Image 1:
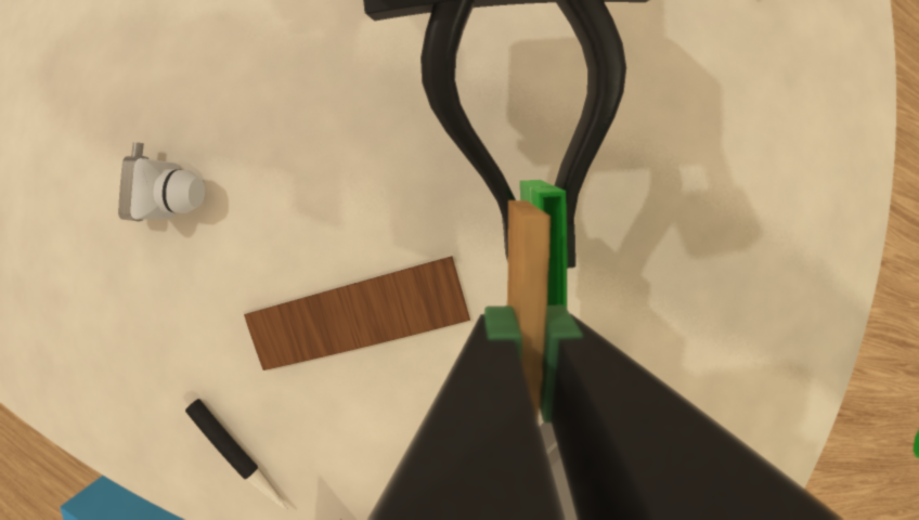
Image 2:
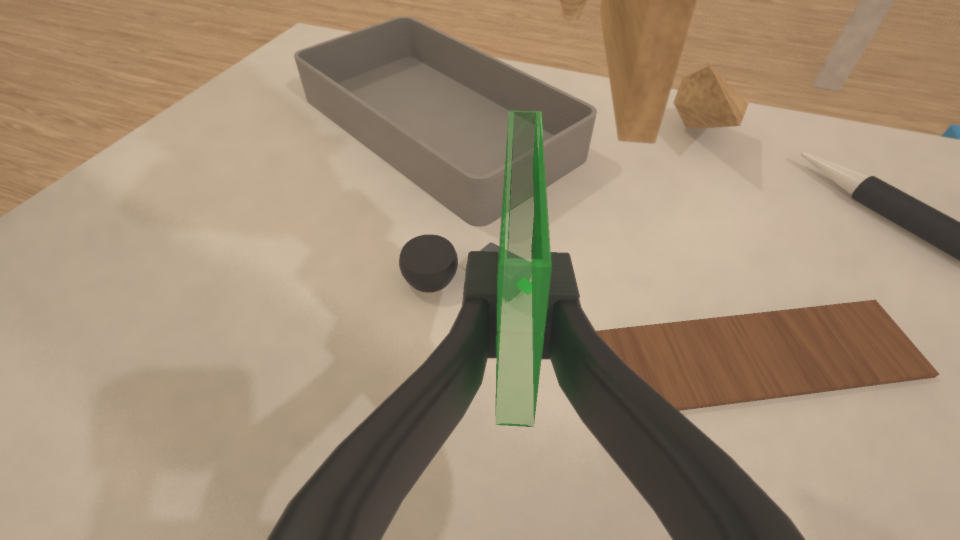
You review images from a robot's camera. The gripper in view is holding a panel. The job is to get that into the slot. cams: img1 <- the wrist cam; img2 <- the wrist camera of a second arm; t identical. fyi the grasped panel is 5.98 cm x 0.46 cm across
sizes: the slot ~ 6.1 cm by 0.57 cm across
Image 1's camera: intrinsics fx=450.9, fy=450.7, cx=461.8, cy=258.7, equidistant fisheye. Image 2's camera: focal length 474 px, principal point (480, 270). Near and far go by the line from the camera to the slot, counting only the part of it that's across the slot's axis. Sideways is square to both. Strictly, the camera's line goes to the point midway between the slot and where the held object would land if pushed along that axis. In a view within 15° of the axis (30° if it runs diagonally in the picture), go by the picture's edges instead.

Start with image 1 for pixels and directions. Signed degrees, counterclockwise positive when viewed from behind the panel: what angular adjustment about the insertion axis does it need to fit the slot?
+4

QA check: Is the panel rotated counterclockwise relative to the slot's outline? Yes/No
No

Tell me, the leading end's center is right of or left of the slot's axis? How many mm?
Left, 13.0 mm

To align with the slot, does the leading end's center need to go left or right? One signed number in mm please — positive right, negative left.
13.0

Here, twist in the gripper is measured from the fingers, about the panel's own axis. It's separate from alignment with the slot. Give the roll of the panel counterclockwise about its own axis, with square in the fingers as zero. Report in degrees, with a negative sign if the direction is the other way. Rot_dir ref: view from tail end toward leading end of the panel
0

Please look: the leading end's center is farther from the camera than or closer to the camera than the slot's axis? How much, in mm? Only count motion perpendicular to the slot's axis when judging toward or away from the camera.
Closer, 8.3 mm

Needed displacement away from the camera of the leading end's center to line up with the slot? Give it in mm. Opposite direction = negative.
8.3

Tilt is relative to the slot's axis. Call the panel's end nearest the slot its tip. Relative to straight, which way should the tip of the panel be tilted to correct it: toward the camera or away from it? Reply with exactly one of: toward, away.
toward

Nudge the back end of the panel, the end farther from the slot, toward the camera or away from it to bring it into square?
Away from it
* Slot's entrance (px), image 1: (554, 292)
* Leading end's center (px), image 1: (515, 313)
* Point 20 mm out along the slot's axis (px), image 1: (568, 315)
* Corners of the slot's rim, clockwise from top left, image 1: (543, 197), (561, 196), (562, 374), (546, 376)
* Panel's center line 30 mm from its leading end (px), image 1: (526, 360)
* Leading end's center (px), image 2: (619, 60)
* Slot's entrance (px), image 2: (524, 168)
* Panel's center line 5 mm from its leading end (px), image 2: (626, 29)
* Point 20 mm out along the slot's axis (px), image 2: (530, 69)
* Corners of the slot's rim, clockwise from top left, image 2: (514, 112), (536, 112), (542, 259), (506, 258)
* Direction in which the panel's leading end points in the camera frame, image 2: [-0.01, 0.73, 0.68]
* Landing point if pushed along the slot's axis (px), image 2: (600, 176)
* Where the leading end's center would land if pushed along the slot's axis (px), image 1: (507, 287)
